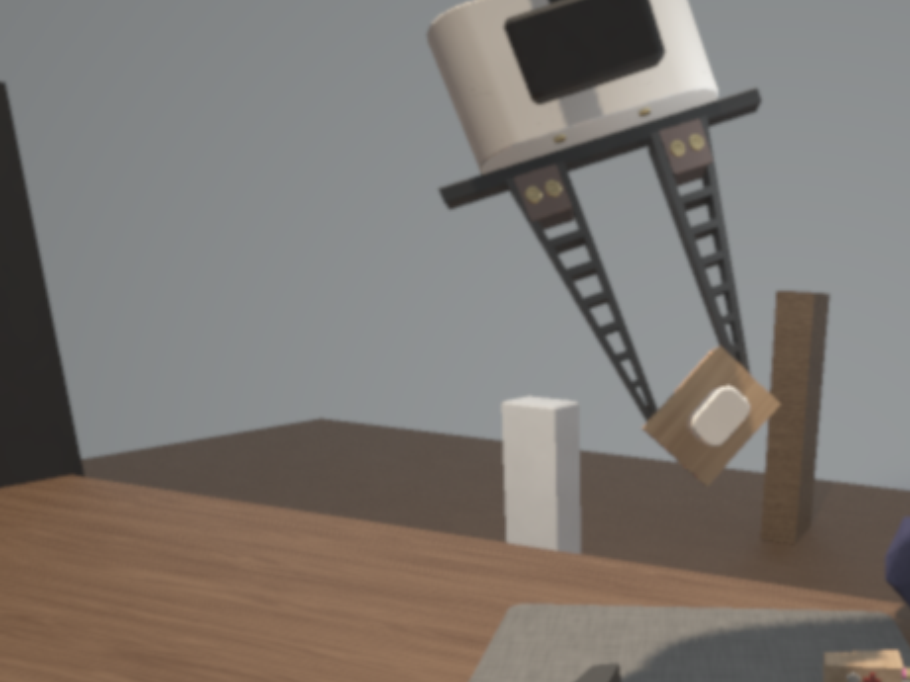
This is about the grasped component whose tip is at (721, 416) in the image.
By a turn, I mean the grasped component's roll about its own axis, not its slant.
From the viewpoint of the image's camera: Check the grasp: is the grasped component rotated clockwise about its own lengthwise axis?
no
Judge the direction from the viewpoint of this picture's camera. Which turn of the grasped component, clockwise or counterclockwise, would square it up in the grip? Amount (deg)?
27° clockwise
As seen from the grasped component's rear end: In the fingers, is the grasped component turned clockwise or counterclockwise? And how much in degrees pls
27° clockwise
